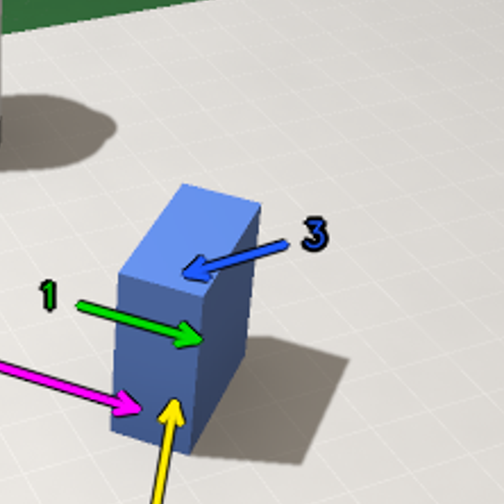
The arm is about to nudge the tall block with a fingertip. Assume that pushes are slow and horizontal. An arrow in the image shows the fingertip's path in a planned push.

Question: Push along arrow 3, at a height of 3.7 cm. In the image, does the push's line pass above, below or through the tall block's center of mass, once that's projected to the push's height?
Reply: Above it

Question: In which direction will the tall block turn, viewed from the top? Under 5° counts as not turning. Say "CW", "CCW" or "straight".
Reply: CCW
